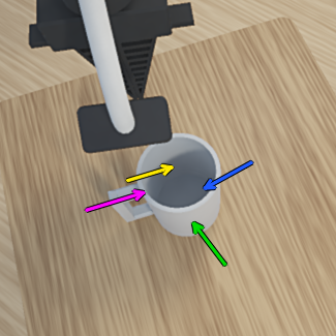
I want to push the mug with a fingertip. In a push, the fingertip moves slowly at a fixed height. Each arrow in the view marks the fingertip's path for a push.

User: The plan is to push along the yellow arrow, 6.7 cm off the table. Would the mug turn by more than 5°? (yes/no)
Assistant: yes

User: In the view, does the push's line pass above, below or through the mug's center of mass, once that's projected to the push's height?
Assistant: Above it

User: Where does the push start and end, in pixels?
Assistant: From (127, 180) to (171, 167)
